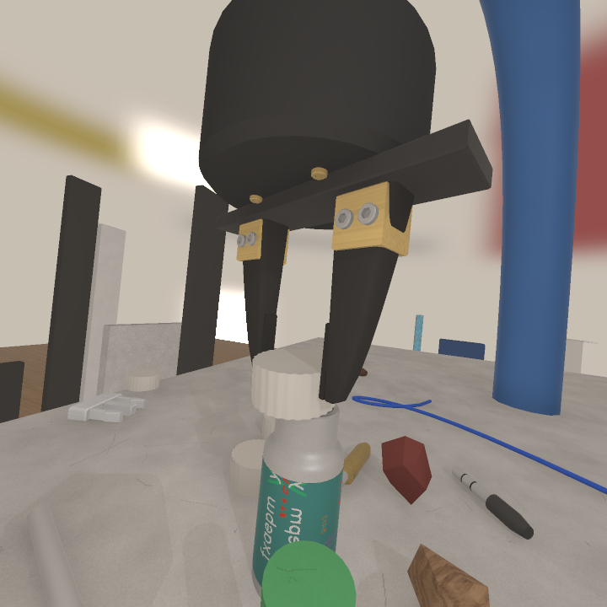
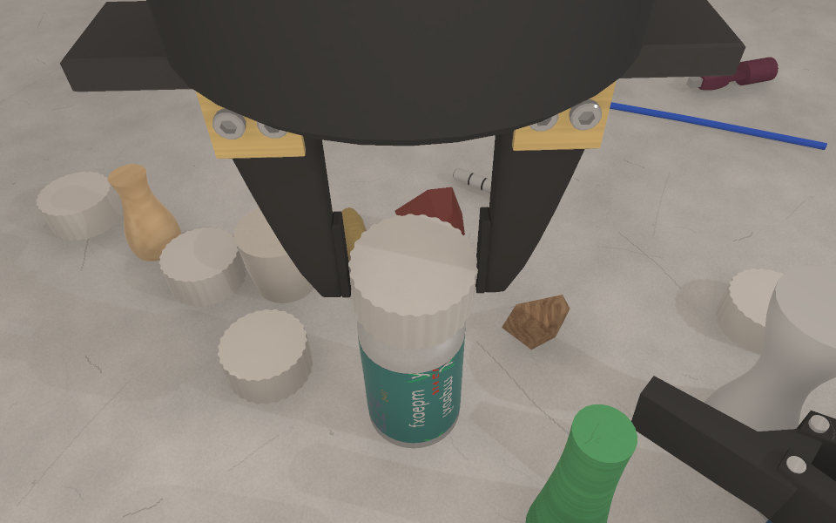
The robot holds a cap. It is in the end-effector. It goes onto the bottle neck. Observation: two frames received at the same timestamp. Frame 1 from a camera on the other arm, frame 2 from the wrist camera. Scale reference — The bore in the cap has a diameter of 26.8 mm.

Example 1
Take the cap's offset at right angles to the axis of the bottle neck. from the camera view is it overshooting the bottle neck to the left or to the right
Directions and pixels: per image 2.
to the right
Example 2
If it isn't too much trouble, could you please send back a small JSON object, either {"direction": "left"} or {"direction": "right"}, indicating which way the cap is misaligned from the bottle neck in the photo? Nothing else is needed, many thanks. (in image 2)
{"direction": "right"}
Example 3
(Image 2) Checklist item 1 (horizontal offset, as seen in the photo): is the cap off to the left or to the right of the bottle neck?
Right
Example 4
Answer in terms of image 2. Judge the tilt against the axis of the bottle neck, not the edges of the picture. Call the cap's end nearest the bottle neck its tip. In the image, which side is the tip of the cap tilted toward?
Left
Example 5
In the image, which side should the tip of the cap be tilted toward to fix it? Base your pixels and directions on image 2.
Right
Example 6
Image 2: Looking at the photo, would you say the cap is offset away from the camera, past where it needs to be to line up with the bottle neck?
No
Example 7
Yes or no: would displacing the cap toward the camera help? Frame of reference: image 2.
No
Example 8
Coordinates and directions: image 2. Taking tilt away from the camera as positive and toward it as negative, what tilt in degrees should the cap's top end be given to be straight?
+6°
